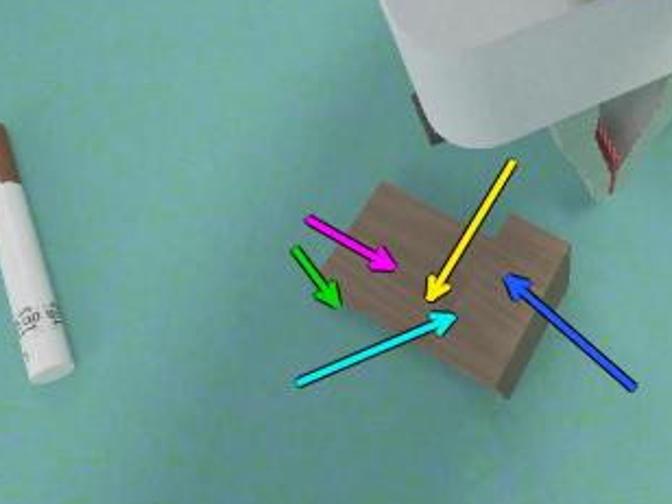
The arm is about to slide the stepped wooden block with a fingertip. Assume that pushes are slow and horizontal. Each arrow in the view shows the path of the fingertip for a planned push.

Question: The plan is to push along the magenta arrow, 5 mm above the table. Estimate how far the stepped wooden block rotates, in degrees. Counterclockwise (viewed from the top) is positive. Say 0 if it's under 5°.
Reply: 0
